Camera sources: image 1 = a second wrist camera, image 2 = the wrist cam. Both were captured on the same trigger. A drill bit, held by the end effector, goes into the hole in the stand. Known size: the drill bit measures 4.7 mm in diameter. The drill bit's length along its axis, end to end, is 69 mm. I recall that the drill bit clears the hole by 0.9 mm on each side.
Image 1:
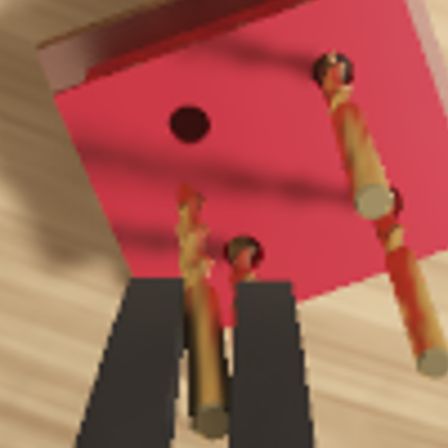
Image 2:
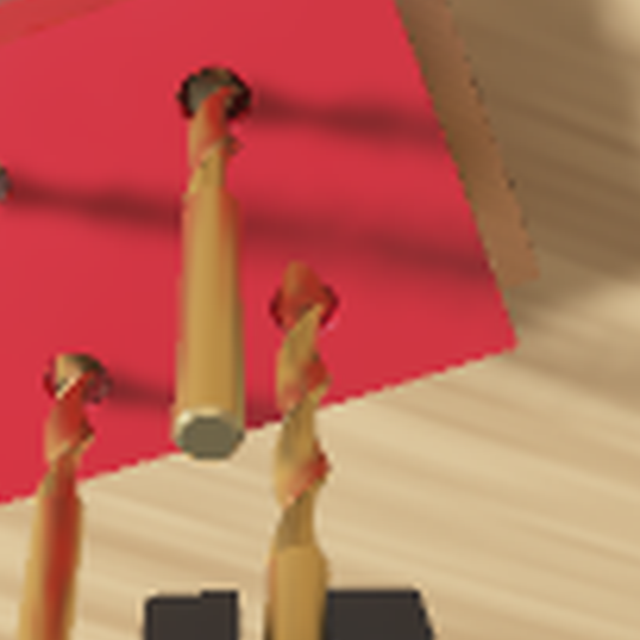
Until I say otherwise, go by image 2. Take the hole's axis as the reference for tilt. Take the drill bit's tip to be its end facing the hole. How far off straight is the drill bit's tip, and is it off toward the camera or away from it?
2°, toward the camera
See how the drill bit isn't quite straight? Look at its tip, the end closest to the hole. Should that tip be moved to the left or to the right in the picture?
Left
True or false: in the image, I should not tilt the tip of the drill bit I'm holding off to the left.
False
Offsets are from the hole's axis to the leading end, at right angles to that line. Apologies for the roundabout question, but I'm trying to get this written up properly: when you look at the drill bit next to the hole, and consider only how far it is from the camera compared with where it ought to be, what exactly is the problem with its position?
It's too close to the camera
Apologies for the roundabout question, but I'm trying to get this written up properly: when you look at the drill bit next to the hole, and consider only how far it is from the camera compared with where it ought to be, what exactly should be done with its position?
Move it farther from the camera
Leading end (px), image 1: (190, 194)
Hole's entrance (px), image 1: (188, 125)
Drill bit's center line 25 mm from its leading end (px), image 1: (196, 258)
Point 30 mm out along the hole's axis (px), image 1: (184, 199)
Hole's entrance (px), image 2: (305, 308)
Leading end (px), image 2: (306, 279)
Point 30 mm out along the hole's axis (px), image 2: (317, 499)
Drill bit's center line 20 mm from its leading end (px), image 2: (302, 414)
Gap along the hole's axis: 8 mm
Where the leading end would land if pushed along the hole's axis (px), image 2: (302, 233)
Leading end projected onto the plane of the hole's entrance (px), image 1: (191, 174)
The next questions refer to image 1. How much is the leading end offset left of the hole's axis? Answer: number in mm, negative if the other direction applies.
-1
